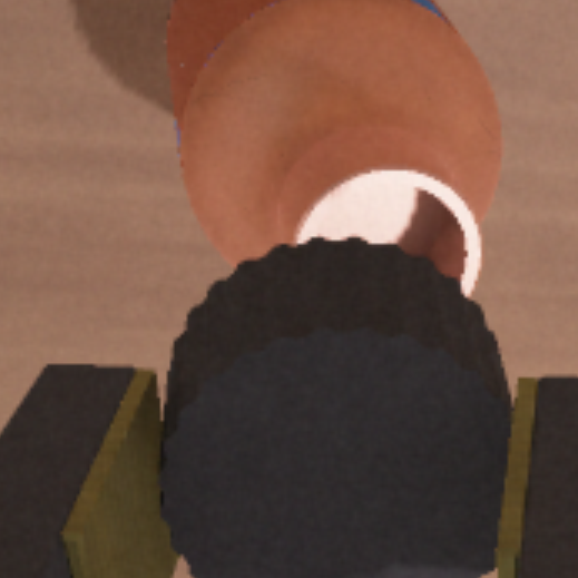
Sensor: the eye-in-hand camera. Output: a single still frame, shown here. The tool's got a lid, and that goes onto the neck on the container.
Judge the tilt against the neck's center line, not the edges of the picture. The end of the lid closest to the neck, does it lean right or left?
It leans right.
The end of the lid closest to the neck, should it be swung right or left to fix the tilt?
It should be swung left.
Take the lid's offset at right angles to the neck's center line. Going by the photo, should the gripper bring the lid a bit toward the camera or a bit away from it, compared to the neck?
A bit away from the camera, 8 mm.
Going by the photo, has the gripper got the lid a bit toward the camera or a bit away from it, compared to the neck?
A bit toward the camera, 8 mm.
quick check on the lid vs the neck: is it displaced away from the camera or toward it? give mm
toward the camera, 8 mm
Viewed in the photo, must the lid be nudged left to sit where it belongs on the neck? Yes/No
No
